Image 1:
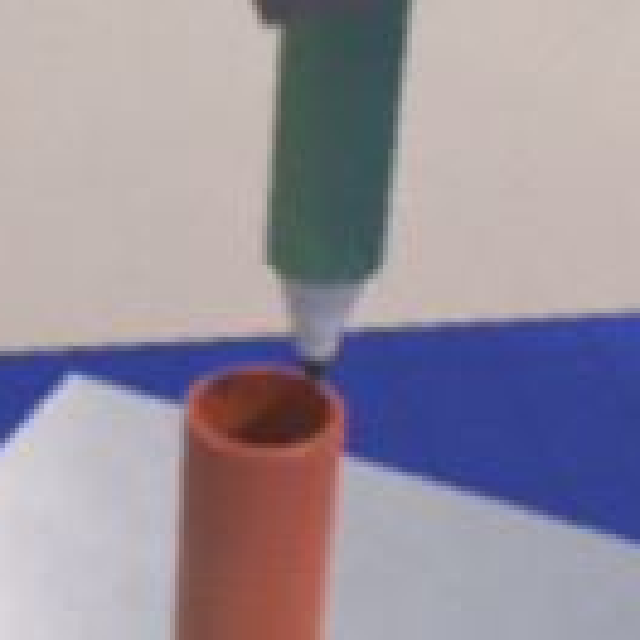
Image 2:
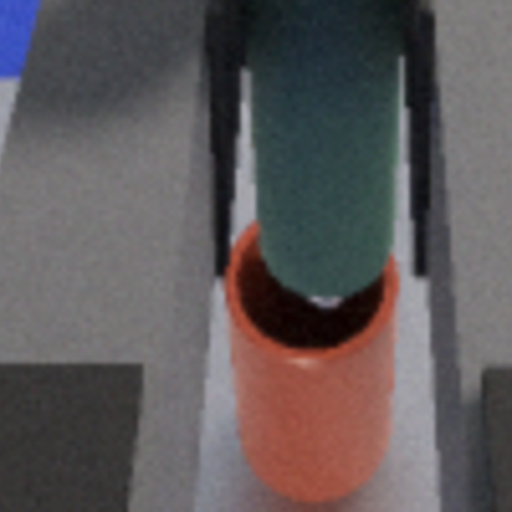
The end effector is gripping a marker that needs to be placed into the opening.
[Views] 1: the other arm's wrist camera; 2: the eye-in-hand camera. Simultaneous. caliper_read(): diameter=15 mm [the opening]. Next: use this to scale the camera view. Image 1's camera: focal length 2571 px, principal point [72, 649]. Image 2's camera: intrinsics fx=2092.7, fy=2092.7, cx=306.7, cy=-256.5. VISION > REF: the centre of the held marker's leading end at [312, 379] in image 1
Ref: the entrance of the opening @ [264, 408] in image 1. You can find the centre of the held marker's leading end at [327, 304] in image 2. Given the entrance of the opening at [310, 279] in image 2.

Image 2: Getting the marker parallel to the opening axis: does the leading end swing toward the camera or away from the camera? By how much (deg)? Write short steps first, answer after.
Leading end at [327, 304]
50 mm back along its center line: [324, 38]
If it were straight, that would be at [324, 38]
The difference has a component of 0.0 px away from the camera
At about 11.08 px/mm, that's 0.0 / 11.08 = 0.0 mm
Its top leans asin(0.0 / 50) = 0° that way
So: 0 degrees
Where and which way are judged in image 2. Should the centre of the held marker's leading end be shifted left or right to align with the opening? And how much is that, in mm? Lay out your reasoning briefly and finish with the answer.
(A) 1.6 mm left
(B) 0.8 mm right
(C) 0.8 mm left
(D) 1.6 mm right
Leading end at [327, 304], opening at [310, 279]
Gap along the axis ≈ 4.6 mm
Pushed straight in, it lands at [327, 323]
Its miss has a component of 15.6 px right
Scale that way ≈ 10.06 px/mm
Offset = 15.6 / 10.06 = 1.6 mm
So: A
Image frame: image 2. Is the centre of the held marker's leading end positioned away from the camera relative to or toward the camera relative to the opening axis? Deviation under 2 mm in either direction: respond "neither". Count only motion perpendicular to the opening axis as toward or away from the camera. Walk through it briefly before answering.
Image 2: leading end at [327, 304], opening at [310, 279]
Image 1: leading end at [312, 379], opening at [264, 408]
Let g be the gap along the axis, d the offset away from image 2's camera, and s the offset to the right in image 2
s ≈ 1.6 mm
In image 2 it looks -2.4 mm out along the axis: 0.41 g + 0.91 d - 0.01 s = -2.4
In image 1 it looks 3.5 mm out along the axis: 0.82 g + 0.24 d + 0.51 s = 3.5
Solving: g = 4.7 mm, d = -4.7 mm
So: toward
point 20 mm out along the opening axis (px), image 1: [276, 249]
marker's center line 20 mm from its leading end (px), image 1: [327, 216]
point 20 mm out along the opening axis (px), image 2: [308, 187]
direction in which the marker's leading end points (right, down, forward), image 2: [0.01, 0.63, 0.78]
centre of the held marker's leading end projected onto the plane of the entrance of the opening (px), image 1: [309, 414]
